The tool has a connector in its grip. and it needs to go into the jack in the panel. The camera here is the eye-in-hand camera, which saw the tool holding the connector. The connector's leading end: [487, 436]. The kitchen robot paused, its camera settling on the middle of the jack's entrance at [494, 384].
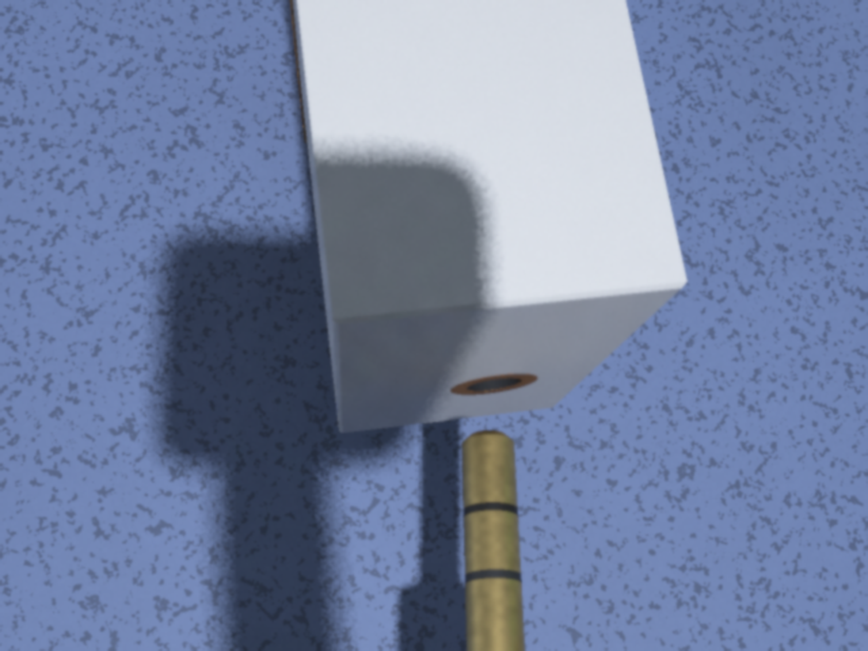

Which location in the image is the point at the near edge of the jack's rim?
[493, 379]
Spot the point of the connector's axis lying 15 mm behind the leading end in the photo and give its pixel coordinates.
[492, 561]
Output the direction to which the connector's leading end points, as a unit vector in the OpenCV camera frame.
[-0.01, -0.89, 0.46]
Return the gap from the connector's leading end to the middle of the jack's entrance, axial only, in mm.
7
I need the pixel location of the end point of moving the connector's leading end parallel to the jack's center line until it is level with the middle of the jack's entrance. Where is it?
[479, 383]
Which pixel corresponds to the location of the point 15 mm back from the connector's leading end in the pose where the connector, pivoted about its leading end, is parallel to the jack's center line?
[507, 564]
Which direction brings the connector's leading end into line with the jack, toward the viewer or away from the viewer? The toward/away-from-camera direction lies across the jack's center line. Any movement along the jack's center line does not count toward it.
away
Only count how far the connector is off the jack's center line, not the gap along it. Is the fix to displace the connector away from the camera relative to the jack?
Yes
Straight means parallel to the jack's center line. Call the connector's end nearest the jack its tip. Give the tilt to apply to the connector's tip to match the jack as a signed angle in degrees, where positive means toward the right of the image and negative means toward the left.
-6°
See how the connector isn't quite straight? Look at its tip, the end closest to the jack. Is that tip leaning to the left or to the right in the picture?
Right
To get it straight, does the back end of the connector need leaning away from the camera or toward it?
Away from the camera
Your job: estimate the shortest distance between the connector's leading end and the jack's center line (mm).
3
